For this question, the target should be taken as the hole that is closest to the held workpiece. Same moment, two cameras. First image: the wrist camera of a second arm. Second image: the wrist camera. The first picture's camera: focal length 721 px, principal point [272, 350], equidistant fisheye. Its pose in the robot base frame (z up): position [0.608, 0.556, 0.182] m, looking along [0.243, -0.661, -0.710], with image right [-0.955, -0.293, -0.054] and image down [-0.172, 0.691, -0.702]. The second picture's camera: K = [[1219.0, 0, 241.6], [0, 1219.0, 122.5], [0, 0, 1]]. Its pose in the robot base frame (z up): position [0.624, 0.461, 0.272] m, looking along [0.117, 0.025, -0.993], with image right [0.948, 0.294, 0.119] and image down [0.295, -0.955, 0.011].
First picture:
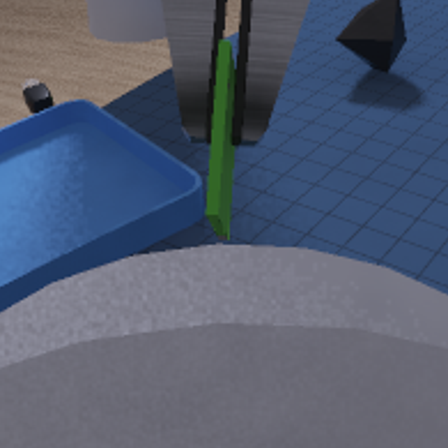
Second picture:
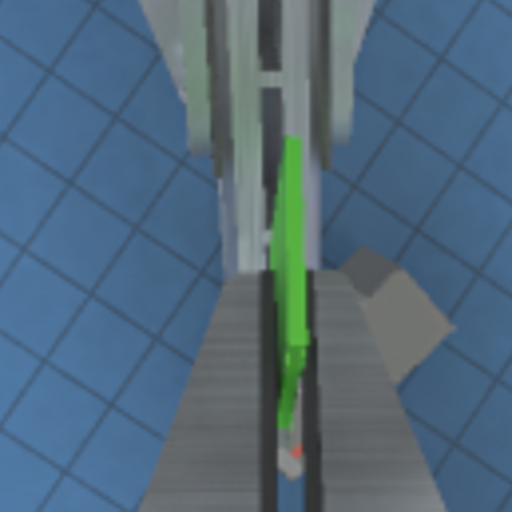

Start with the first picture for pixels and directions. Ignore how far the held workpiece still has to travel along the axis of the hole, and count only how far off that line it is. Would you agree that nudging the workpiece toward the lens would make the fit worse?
Yes

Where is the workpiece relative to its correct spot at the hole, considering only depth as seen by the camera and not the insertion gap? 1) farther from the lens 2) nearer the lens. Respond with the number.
2

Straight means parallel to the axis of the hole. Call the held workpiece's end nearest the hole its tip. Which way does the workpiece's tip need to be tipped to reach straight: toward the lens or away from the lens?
Away from the lens, by 15°.

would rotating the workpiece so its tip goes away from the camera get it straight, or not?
yes

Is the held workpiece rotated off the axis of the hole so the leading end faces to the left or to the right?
left

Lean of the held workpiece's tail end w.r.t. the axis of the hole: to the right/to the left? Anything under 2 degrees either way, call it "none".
right

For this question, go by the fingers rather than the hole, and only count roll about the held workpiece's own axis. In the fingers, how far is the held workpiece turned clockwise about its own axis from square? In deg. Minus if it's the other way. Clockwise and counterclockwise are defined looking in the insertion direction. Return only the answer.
6

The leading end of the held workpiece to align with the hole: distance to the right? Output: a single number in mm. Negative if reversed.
0.4

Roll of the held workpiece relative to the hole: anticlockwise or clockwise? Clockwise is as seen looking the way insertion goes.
clockwise

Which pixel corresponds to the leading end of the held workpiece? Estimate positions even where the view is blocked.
[218, 229]

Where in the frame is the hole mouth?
[223, 291]

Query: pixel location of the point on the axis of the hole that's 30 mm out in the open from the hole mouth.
[216, 130]

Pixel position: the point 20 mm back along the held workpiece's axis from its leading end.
[225, 125]

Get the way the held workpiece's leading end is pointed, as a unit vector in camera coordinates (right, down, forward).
[-0.05, 1.00, -0.02]

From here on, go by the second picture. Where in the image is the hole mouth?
[273, 161]

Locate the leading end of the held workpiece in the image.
[284, 194]

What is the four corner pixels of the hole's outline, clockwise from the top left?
[259, 87], [282, 86], [285, 229], [264, 231]

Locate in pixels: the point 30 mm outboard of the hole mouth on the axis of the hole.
[298, 291]

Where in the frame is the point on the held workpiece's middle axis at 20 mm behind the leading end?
[286, 316]

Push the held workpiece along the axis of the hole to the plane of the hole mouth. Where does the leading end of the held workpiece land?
[275, 147]

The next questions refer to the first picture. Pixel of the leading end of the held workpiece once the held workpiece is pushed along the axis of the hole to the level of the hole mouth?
[221, 294]

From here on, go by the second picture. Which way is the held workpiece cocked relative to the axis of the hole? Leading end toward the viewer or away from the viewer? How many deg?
14 degrees toward
